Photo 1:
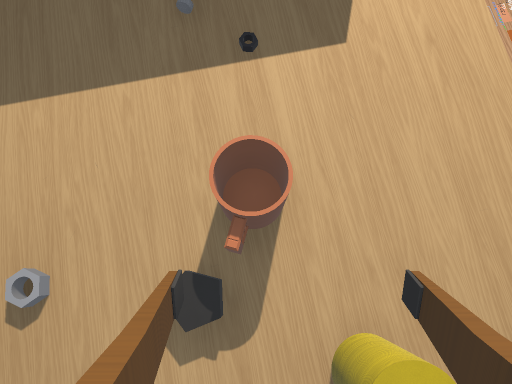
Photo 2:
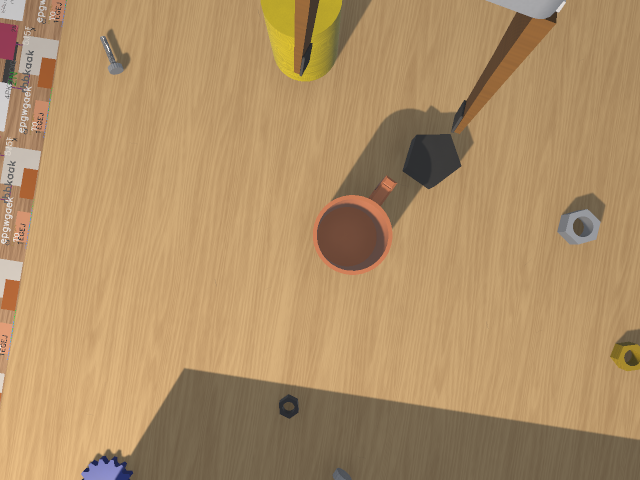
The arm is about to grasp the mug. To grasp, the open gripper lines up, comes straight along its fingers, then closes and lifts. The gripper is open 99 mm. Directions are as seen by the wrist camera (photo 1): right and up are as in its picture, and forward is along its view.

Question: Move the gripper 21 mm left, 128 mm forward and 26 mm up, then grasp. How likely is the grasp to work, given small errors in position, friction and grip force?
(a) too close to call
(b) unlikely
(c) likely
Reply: a

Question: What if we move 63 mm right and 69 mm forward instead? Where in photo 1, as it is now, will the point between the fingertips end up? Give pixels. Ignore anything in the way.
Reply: (377, 255)

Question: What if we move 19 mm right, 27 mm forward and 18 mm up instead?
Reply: (323, 235)

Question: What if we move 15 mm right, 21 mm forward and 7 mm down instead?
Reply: (317, 287)

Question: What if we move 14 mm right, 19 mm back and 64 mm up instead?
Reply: (333, 134)
